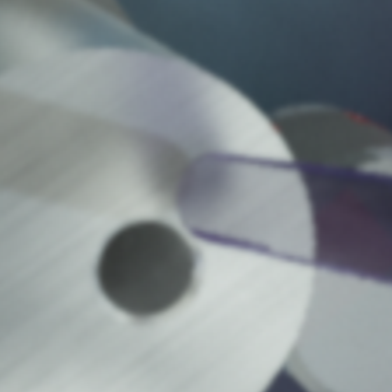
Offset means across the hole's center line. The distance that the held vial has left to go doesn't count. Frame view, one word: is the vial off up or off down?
up
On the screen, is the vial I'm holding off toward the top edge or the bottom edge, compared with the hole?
top
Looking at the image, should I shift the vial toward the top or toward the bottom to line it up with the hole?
Shift it toward the bottom of the image.
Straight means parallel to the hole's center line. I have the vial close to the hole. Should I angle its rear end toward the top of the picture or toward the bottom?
Bottom
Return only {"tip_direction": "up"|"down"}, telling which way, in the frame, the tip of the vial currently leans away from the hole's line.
{"tip_direction": "down"}
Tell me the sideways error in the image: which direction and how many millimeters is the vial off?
Right, 5 mm
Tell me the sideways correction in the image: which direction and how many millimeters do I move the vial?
Left, 5 mm
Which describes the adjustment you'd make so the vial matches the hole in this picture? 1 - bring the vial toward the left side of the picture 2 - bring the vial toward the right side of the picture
1
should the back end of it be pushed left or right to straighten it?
left
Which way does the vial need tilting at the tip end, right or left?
Right
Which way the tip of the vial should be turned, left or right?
It should be turned to the right.
